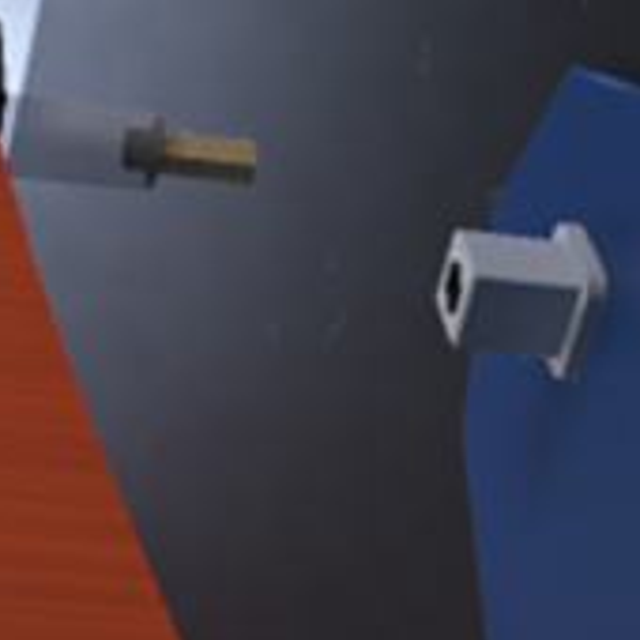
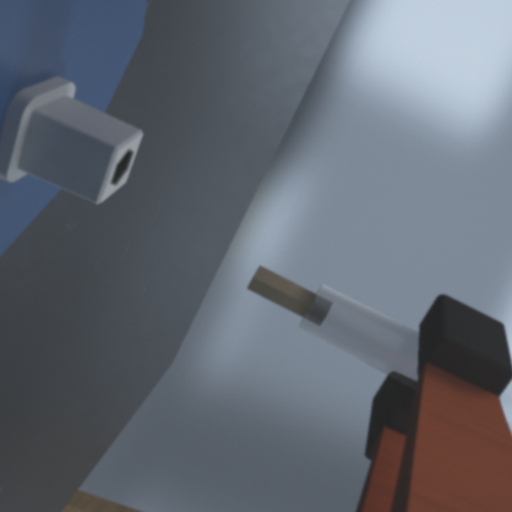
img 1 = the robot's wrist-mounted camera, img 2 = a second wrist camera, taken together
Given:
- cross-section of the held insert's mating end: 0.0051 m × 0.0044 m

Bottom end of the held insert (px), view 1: (251, 162)
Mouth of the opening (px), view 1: (453, 287)
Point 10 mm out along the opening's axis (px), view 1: (361, 277)
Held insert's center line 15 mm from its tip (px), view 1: (114, 147)
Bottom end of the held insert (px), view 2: (253, 276)
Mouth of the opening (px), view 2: (122, 167)
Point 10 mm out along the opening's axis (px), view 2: (187, 196)
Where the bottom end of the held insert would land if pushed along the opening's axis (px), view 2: (113, 215)
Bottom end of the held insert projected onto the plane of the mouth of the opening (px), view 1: (469, 187)

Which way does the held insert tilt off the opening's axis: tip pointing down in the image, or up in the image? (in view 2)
Up

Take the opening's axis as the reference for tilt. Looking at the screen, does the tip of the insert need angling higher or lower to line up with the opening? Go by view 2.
Lower

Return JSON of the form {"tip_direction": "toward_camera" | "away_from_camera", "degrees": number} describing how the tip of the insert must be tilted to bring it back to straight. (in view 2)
{"tip_direction": "toward_camera", "degrees": 2}

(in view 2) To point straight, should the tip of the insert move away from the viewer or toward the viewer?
toward

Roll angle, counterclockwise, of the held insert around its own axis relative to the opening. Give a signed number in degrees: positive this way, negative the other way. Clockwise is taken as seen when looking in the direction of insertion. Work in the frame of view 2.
-3

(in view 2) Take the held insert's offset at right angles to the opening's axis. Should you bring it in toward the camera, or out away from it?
In toward the camera
